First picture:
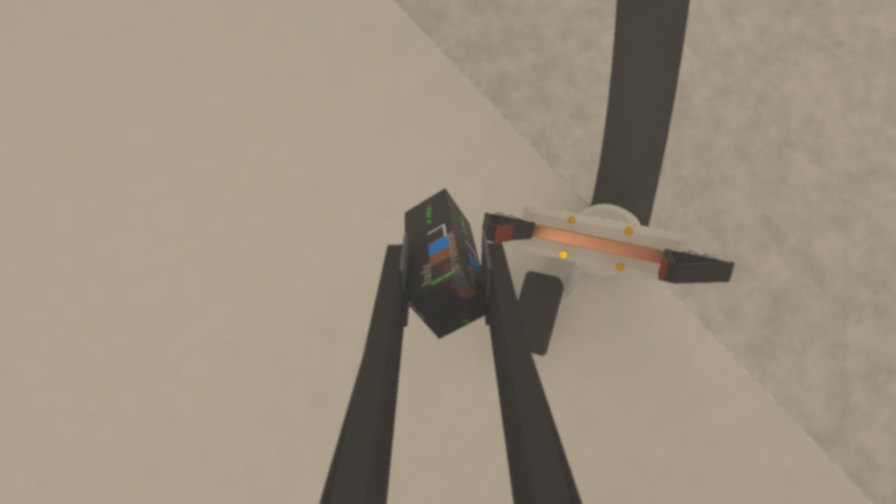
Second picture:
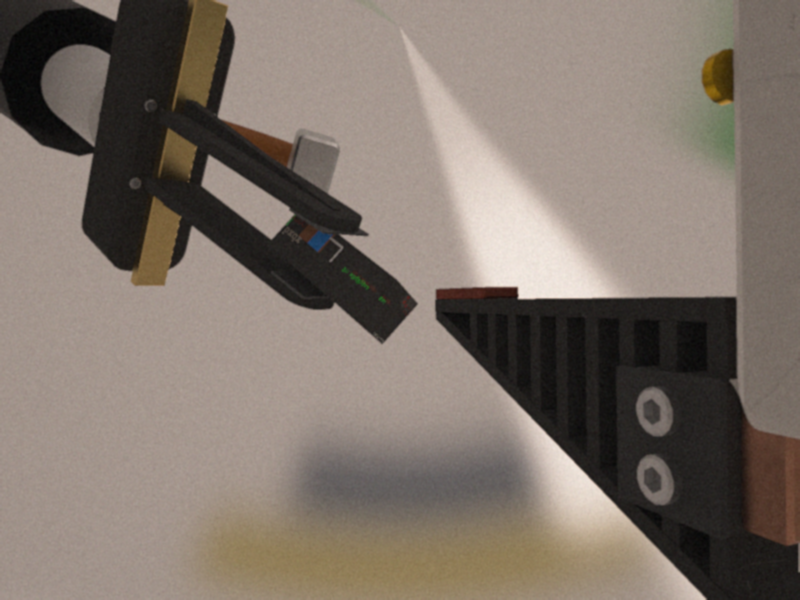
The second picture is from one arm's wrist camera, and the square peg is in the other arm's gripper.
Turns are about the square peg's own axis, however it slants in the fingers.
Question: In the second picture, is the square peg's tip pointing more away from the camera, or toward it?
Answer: Toward
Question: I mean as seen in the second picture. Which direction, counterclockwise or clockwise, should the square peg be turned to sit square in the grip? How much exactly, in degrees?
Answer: 31 deg counterclockwise
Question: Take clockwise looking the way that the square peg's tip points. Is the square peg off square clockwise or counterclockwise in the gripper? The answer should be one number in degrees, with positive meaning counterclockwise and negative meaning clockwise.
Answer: +31
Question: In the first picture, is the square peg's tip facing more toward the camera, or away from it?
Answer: Away
